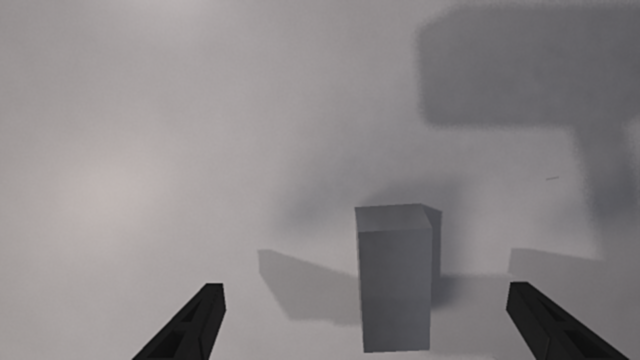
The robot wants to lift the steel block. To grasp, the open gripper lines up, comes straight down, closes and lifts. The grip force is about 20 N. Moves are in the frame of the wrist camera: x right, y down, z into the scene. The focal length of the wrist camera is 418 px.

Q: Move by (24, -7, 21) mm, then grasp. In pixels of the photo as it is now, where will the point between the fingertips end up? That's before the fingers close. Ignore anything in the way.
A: (427, 259)

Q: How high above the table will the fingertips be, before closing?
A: 6 mm

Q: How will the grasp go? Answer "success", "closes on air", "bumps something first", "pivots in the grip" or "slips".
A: success
